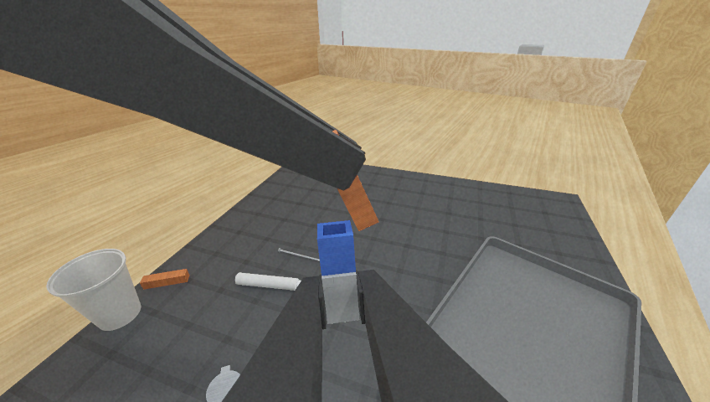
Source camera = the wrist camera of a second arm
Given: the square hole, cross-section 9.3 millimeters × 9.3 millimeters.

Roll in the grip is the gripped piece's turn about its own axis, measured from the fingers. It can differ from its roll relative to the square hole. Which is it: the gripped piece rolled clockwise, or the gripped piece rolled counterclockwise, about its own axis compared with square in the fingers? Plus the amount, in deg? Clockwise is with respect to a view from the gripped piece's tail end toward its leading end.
0 degrees
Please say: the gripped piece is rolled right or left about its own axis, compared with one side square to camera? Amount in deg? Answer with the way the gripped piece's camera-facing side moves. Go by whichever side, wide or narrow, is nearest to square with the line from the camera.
left, 3 degrees
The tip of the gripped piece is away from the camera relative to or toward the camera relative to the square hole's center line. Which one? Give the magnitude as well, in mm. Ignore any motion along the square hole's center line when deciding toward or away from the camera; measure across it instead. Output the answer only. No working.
0 mm
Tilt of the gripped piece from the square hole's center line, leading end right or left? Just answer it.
right
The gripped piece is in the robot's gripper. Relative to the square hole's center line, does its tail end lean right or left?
left
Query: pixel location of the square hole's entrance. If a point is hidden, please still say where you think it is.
(334,229)
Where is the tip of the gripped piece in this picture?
(367,222)
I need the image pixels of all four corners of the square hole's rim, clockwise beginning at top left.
(323,225), (344,223), (346,233), (323,235)
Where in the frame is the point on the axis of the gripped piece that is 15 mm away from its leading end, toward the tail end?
(352,191)
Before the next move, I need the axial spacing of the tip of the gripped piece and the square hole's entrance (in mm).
2 mm
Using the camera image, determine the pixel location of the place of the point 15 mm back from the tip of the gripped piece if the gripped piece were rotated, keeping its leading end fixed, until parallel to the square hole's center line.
(365,187)
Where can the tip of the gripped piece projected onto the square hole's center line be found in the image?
(334,225)
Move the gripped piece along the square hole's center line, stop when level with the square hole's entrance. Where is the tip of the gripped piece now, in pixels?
(367,226)
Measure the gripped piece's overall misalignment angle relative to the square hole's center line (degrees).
21 degrees
